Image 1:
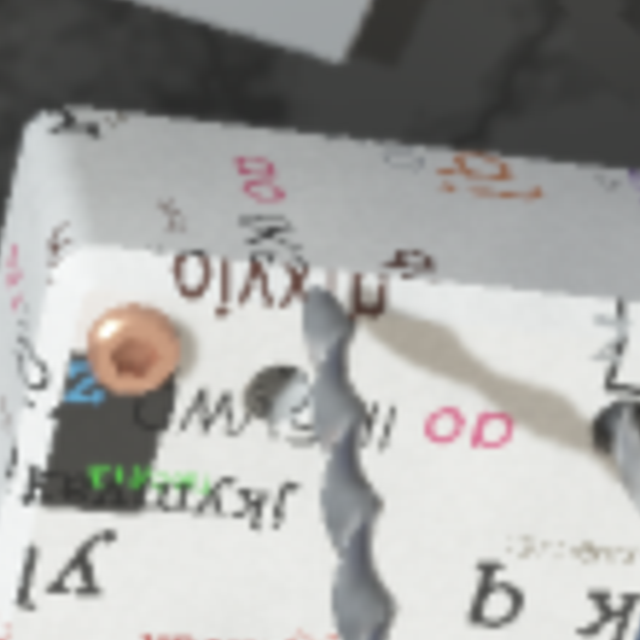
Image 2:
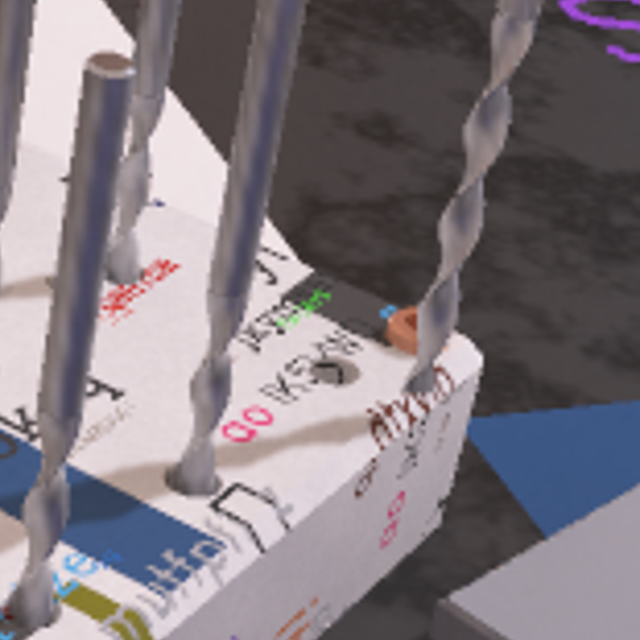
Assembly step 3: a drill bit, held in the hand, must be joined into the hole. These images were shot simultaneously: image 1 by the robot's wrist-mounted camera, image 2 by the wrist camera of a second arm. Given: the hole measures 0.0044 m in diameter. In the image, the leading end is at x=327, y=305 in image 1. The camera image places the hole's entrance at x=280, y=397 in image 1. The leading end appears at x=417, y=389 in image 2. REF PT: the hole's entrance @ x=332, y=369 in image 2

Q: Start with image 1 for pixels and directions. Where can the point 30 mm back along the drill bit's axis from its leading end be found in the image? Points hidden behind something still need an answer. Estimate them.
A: x=368, y=625

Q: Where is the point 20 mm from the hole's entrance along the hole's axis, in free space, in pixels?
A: x=342, y=598

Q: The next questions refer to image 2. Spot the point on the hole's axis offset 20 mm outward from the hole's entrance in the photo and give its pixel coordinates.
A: x=376, y=173

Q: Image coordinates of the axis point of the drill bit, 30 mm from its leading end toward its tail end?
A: x=503, y=65

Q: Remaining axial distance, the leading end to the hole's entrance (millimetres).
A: 2.3 mm

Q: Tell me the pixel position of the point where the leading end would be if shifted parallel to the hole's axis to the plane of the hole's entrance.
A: x=412, y=411

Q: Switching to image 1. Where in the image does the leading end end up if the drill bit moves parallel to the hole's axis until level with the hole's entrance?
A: x=320, y=284

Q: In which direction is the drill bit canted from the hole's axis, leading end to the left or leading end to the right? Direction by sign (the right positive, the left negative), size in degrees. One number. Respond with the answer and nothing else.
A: 7

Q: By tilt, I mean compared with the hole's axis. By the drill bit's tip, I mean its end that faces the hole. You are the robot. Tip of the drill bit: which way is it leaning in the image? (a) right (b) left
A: a

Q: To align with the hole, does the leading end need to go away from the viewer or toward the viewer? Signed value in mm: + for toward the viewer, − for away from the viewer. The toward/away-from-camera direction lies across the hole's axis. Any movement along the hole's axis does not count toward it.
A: -7.1

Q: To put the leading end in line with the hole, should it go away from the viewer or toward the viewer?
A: Away

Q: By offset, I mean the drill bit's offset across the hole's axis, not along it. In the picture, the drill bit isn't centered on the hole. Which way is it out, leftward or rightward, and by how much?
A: Rightward, 4.6 mm

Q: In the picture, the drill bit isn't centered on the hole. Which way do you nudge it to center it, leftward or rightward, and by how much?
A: Leftward, 4.6 mm

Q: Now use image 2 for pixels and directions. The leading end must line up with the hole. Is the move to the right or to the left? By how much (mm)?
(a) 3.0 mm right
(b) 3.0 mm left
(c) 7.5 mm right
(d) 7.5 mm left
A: d

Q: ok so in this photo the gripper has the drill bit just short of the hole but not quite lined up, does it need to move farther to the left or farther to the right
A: farther to the left
